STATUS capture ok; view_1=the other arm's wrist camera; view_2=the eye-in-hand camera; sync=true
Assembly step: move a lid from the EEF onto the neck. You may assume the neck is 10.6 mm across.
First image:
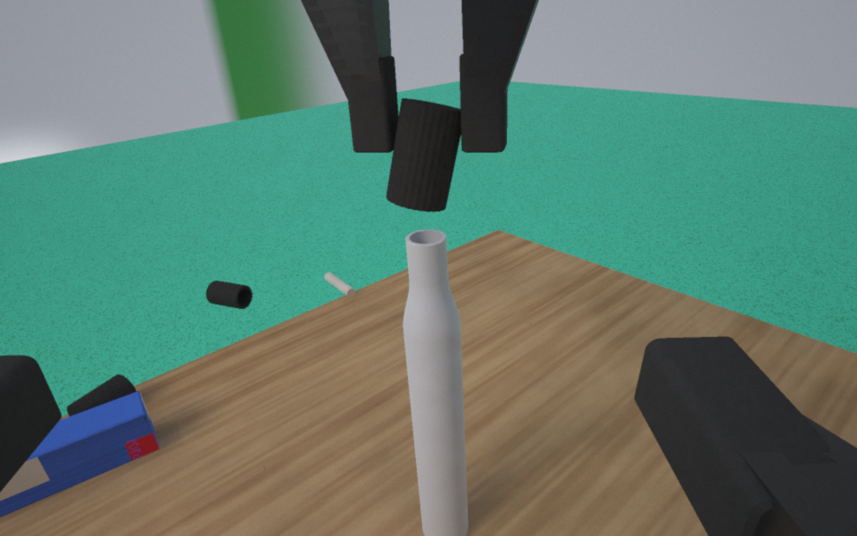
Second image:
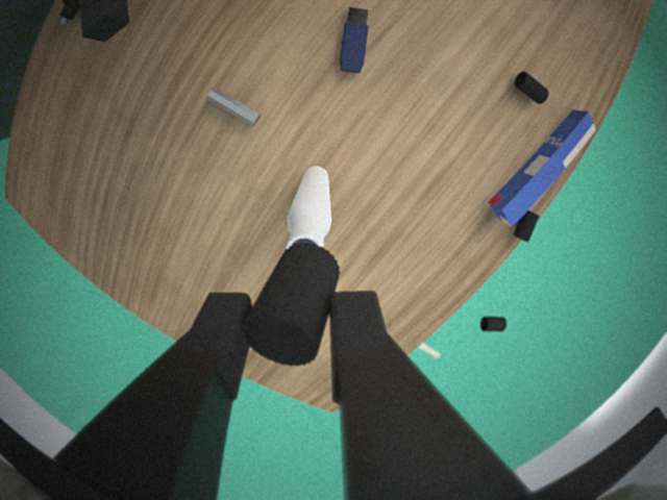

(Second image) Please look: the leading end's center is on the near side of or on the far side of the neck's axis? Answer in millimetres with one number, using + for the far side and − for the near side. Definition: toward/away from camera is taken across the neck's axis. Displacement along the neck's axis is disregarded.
-0.5

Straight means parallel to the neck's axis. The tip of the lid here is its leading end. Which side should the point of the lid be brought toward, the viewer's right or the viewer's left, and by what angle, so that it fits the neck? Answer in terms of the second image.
The viewer's left, 11°

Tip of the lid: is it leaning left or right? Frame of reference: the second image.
Right.

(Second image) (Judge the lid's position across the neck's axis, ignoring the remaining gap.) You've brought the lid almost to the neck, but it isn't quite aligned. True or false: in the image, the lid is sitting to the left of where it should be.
False

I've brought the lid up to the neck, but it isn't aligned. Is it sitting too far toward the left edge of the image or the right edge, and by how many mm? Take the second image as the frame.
The right edge, 1.9 mm

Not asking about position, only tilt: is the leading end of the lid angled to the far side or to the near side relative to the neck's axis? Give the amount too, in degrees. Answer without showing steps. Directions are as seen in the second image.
10 degrees to the near side

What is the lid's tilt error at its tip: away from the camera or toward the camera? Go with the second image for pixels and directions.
The tip is off by 10° toward the camera.

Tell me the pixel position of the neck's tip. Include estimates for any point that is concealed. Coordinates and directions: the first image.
(426, 236)

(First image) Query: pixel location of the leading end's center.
(416, 202)

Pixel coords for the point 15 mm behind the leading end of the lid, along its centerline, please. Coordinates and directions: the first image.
(426, 142)

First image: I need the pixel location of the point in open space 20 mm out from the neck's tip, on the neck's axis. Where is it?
(420, 161)

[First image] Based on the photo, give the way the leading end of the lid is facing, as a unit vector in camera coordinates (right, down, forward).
[-0.18, 0.92, 0.36]

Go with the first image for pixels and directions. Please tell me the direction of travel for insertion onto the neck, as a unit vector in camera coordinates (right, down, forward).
[0.06, 0.89, 0.45]

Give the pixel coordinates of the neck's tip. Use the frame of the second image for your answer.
(304, 252)

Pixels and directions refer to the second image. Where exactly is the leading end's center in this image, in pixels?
(309, 268)

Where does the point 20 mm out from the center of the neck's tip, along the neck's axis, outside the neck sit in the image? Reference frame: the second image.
(298, 292)

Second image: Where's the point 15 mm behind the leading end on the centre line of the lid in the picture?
(292, 310)

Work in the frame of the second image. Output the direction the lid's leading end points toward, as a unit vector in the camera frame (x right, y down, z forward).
[0.19, -0.54, 0.82]

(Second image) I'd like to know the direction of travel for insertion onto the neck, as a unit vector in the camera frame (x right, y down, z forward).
[-0.03, -0.43, 0.90]

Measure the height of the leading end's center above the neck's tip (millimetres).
9.5

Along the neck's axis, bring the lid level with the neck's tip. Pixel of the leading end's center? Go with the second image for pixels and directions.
(311, 251)

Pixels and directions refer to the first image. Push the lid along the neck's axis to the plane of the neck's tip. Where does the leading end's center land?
(418, 237)
